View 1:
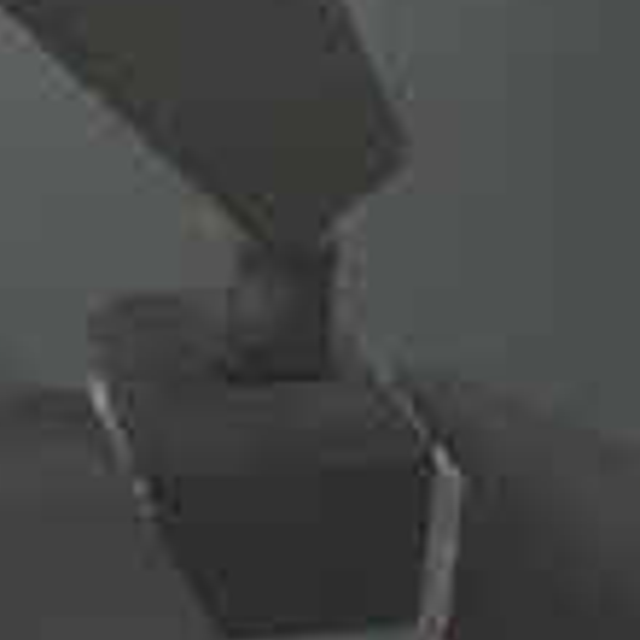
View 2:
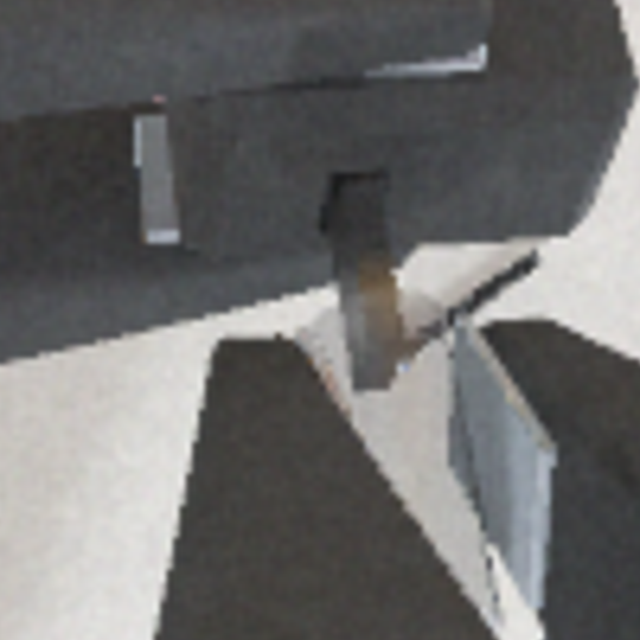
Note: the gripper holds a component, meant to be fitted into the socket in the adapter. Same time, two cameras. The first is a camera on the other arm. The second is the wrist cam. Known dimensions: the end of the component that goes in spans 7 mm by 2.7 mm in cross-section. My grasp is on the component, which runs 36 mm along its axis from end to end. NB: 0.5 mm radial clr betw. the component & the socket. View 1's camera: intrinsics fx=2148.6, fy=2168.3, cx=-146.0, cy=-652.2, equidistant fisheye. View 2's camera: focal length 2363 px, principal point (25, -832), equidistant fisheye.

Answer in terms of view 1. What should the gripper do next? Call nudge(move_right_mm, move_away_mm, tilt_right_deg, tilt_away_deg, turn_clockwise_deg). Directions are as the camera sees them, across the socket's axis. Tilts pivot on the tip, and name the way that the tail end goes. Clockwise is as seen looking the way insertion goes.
nudge(0.1, 0.0, 0, 0, 0)
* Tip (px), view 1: (277, 369)
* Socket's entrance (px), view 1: (279, 370)
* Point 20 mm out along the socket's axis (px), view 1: (294, 110)
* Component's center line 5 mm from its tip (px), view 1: (281, 305)
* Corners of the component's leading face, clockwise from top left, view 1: (226, 364), (320, 359), (329, 372), (234, 378)
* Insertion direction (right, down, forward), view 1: [-0.02, 1.00, -0.08]
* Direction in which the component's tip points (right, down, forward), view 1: [-0.02, 1.00, -0.08]
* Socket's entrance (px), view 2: (351, 204)
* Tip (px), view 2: (352, 205)
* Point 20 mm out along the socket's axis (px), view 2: (390, 437)
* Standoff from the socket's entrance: 0.2 mm
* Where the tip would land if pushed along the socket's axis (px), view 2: (352, 203)
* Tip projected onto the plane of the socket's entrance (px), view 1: (277, 370)
